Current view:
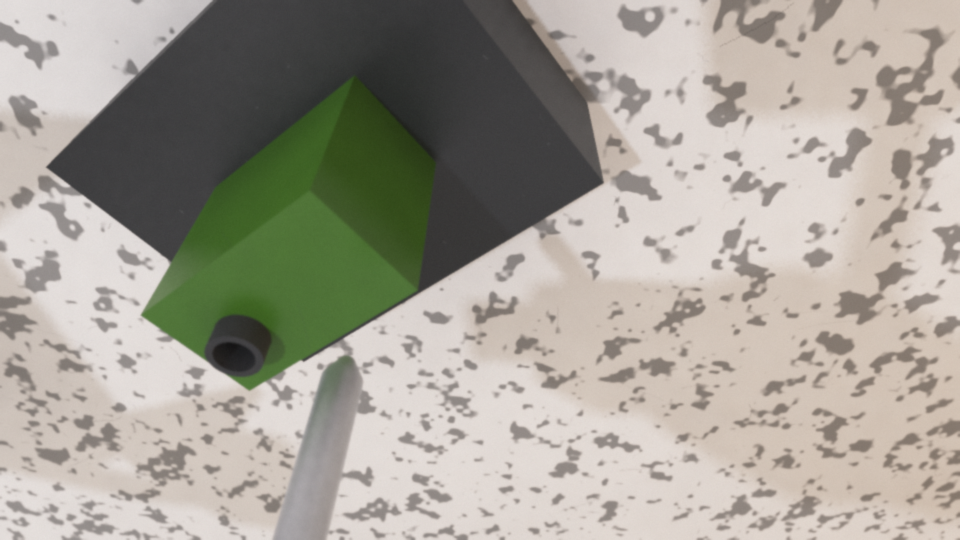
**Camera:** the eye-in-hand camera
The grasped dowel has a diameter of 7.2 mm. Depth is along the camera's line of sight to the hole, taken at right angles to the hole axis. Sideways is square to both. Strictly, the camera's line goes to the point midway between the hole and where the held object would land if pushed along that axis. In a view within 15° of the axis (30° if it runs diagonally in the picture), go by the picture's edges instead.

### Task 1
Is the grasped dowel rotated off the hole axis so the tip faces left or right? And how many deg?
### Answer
right, 1.1°

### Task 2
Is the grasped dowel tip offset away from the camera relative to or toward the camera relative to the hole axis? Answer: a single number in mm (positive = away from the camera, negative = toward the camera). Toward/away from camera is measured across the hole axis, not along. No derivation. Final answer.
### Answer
-18

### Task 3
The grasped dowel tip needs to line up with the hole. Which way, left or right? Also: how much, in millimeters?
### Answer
left, 19 mm

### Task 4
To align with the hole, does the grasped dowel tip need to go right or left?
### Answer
left

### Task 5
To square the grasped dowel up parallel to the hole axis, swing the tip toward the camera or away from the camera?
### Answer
away

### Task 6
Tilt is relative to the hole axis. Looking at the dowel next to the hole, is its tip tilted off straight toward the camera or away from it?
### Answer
Its tip is tilted off toward the camera.

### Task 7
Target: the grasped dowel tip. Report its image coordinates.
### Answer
(347, 360)

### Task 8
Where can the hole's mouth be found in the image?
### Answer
(234, 357)

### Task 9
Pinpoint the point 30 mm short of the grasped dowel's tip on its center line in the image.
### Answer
(305, 519)

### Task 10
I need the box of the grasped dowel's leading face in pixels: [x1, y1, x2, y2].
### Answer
[339, 355, 355, 365]

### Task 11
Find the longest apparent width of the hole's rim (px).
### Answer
44 px

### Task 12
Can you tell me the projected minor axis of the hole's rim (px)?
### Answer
28 px

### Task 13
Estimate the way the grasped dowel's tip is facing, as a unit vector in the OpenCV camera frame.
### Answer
[0.05, -0.65, 0.76]

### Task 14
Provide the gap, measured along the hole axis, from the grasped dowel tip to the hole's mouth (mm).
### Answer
9 mm

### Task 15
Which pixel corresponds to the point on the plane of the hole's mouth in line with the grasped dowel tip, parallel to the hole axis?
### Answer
(355, 324)
